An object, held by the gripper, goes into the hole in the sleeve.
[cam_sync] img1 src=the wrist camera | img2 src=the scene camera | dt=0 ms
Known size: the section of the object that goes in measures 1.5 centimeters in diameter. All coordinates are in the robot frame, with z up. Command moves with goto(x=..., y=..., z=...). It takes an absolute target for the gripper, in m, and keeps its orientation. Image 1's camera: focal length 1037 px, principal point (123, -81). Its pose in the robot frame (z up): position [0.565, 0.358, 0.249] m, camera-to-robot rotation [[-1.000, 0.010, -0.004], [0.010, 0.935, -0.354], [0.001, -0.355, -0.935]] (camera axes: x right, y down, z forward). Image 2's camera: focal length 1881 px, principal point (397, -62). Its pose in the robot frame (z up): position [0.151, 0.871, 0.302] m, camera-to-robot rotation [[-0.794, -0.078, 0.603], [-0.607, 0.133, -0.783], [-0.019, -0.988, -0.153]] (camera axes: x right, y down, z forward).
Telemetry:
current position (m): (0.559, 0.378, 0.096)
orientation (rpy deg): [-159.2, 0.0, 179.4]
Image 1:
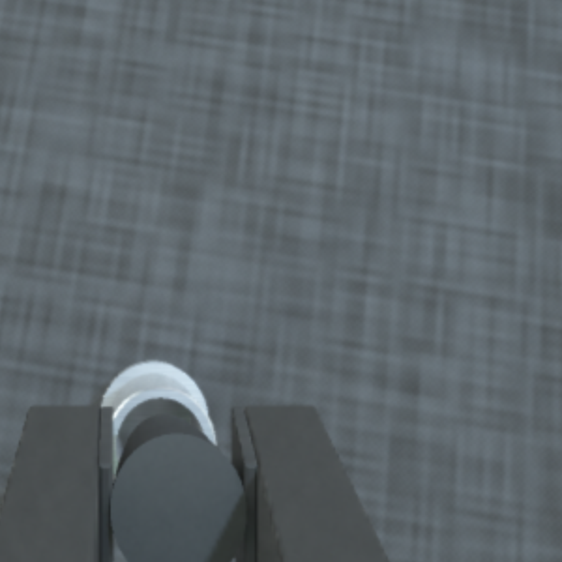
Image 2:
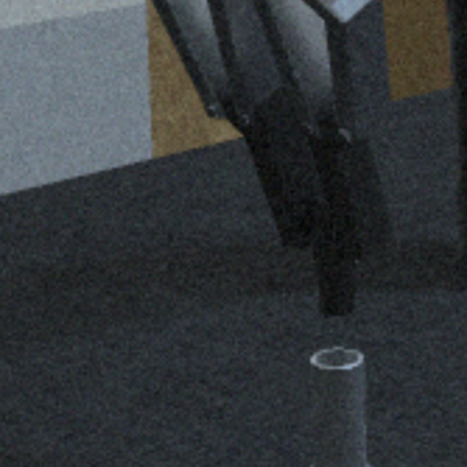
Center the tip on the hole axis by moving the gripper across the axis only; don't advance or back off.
goto(x=0.559, y=0.378, z=0.096)
